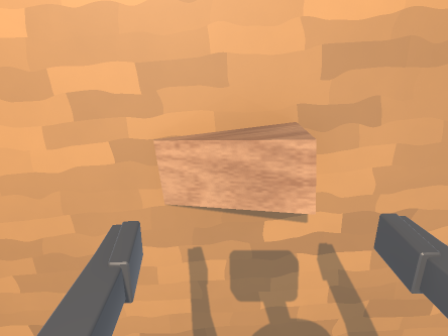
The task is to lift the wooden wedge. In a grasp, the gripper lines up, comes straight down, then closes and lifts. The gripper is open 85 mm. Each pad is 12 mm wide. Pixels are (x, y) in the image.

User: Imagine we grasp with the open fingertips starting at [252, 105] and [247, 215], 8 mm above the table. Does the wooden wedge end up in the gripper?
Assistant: Yes
